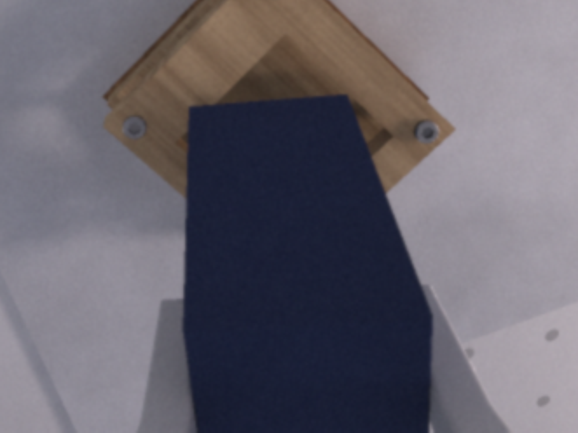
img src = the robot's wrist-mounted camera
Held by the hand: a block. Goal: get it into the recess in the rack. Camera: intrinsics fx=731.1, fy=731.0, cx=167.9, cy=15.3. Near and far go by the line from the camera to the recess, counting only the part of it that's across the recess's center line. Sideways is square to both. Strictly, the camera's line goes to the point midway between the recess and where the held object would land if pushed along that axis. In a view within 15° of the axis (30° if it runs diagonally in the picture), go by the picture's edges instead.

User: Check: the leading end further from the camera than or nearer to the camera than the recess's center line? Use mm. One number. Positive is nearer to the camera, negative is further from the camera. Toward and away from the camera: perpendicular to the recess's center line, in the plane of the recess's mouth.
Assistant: -2.2

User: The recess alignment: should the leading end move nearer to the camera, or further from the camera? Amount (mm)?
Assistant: Nearer, 2.2 mm

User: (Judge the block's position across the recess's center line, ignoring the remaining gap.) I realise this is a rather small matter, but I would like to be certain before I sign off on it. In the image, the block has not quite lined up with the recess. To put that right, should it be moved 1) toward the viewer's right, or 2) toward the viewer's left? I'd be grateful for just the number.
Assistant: 1

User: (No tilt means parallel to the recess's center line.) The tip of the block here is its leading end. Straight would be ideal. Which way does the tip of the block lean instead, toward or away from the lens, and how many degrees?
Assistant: Toward the lens, 7.8°

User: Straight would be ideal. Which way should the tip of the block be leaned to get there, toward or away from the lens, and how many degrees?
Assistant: Away from the lens, 7.8°

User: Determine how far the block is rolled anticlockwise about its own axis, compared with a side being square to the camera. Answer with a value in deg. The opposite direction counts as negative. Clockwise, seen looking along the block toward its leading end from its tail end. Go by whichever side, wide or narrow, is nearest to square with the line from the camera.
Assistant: -4.3

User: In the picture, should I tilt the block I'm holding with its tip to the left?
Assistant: Yes

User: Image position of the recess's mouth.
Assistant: (284, 139)

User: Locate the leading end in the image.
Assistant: (271, 165)

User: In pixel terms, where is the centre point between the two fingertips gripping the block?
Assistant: (295, 311)

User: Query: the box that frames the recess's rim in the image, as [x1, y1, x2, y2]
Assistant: [175, 33, 393, 239]

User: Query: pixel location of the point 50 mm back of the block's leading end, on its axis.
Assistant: (297, 326)

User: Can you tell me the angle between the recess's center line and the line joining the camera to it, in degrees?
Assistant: 24.5°

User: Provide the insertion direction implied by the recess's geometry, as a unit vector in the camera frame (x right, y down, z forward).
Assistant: [-0.02, -0.22, 0.97]

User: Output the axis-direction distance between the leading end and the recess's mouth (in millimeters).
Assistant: 6.1 mm

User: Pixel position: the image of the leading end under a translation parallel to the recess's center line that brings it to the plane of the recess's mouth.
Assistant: (267, 155)

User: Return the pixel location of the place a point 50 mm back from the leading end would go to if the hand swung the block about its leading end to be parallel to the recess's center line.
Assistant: (316, 286)
